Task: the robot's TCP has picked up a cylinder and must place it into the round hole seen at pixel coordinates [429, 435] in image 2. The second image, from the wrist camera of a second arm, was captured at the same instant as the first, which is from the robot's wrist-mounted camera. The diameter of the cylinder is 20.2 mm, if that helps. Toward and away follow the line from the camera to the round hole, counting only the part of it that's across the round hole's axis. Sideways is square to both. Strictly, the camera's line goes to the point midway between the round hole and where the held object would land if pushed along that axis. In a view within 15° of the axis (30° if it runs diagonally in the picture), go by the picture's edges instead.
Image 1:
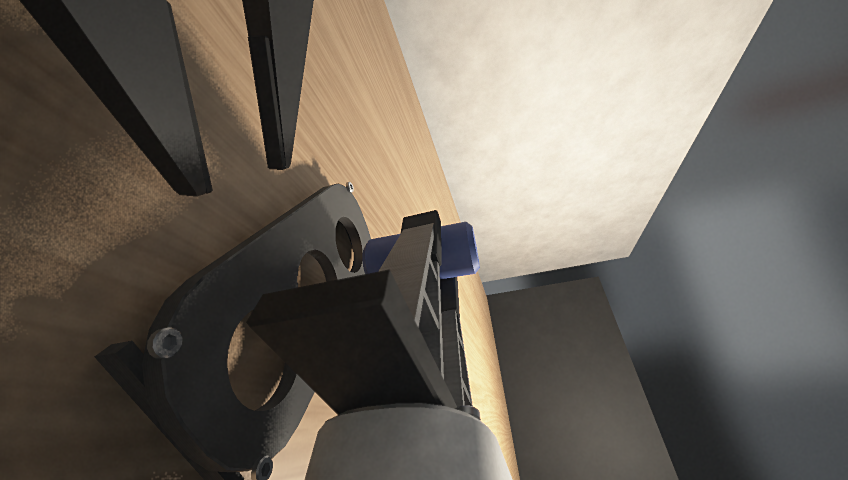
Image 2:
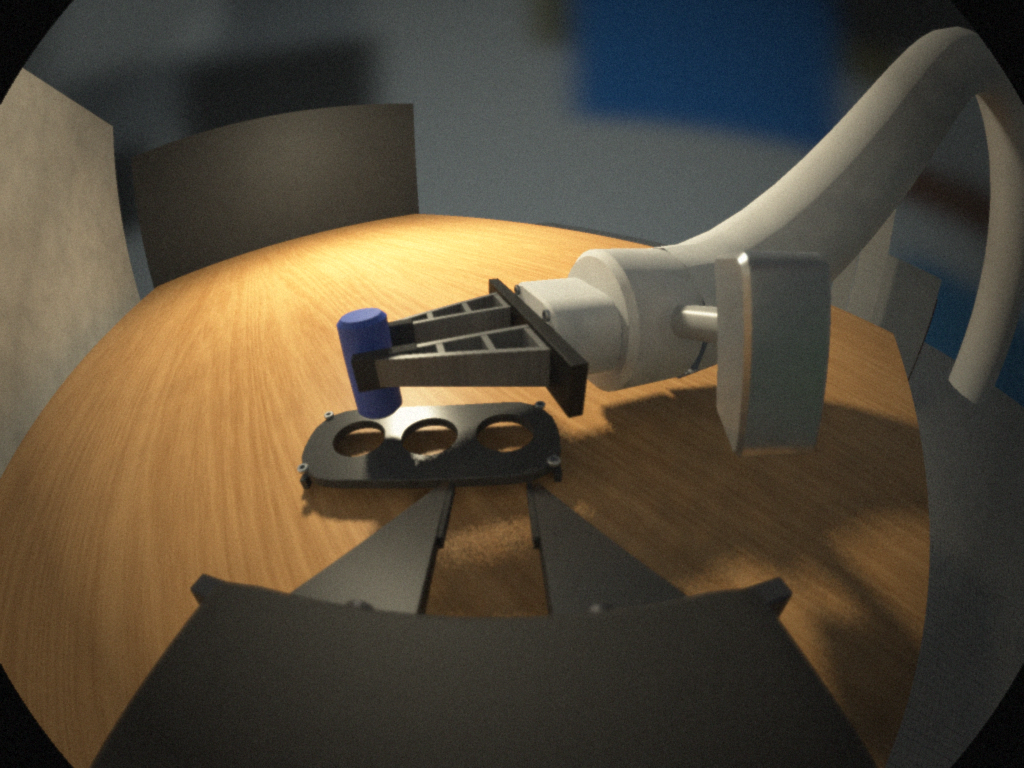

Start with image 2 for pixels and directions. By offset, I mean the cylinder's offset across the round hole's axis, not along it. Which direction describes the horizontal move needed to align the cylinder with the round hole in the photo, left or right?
Right
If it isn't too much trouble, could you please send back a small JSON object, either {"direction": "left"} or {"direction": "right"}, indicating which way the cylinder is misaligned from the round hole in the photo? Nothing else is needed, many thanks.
{"direction": "left"}
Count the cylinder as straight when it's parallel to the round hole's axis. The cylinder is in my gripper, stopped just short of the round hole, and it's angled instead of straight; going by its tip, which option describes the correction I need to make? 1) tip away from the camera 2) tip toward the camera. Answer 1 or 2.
1
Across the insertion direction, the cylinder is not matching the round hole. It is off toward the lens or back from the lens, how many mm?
Back from the lens, 11.6 mm.
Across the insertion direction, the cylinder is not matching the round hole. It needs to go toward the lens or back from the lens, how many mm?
Toward the lens, 11.6 mm.
